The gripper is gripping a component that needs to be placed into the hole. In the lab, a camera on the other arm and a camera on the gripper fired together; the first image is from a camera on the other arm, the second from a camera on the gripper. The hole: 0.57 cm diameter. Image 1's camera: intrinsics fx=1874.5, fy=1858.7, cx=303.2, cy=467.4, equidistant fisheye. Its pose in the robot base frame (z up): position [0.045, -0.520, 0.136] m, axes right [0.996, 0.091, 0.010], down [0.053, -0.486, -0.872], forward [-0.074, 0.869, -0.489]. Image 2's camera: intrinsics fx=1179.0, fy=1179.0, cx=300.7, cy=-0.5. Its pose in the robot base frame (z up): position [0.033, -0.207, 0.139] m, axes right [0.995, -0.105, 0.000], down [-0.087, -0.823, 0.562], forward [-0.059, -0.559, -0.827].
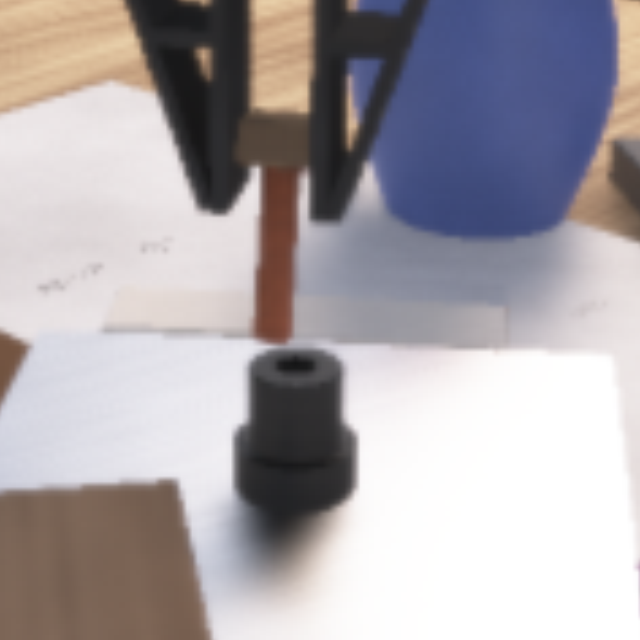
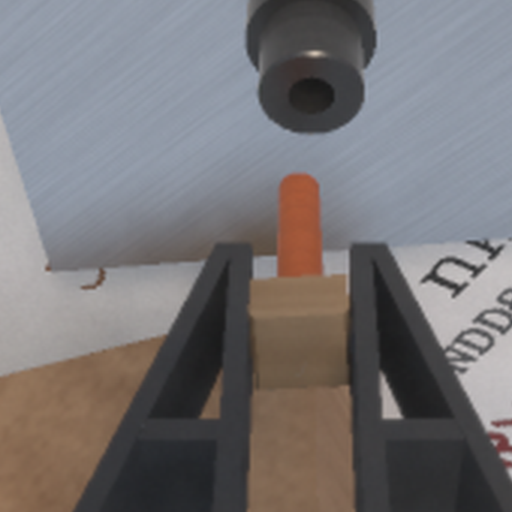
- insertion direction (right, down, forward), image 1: [-0.01, 0.87, 0.49]
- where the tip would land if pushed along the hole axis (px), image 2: (299, 147)
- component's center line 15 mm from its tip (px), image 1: (278, 224)
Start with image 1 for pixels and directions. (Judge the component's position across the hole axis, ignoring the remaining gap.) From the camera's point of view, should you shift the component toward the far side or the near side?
The far side
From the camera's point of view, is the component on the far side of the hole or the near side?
The near side
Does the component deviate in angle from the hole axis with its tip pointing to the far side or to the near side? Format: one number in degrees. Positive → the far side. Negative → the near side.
-10
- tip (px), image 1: (272, 339)
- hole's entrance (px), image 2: (311, 96)
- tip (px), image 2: (299, 190)
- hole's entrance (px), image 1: (296, 365)
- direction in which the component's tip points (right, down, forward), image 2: [-0.01, -0.40, 0.92]
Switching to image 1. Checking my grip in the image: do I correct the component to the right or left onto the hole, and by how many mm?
Right, 3.2 mm
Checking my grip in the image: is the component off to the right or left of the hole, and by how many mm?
Left, 3.2 mm
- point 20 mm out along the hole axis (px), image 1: (297, 227)
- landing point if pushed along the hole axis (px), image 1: (271, 391)
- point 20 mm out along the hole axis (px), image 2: (312, 212)
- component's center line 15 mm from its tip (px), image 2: (300, 265)
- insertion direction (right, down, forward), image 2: [0.00, -0.56, 0.83]
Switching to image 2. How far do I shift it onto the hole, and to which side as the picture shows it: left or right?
1.6 mm to the right
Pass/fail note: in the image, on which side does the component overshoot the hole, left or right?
Left
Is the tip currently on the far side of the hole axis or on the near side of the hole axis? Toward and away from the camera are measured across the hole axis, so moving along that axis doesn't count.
far side
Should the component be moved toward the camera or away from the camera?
toward the camera
